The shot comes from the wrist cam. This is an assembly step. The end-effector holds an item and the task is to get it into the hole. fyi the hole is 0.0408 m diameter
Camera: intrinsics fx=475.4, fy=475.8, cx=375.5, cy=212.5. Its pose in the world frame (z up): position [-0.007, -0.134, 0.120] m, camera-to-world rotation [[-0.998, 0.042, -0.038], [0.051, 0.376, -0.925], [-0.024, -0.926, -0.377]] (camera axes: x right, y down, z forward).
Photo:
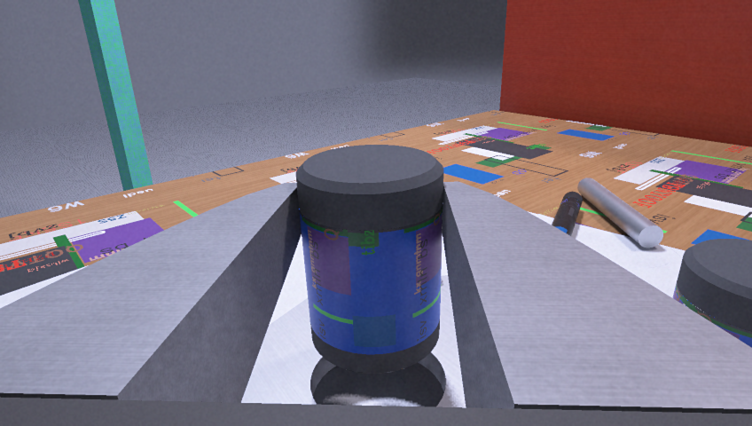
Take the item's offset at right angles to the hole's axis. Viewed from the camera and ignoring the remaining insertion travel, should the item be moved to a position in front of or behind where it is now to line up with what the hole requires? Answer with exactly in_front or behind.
in_front
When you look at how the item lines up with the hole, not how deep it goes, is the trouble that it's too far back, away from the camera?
Yes
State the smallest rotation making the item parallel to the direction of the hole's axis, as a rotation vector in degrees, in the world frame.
[0, 0, 0]
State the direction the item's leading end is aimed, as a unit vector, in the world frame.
[-0.01, -0.01, -1.00]
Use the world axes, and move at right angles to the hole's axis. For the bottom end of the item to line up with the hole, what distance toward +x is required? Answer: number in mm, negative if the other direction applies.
-0.2
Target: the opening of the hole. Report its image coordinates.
(378, 376)
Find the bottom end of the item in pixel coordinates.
(375, 334)
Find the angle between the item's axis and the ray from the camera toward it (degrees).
53
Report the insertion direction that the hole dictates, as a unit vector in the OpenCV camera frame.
[0.02, 0.93, 0.38]
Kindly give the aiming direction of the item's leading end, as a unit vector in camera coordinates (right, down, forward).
[0.03, 0.92, 0.38]
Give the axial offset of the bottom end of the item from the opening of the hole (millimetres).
11.8
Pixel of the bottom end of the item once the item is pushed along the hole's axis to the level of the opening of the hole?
(376, 365)
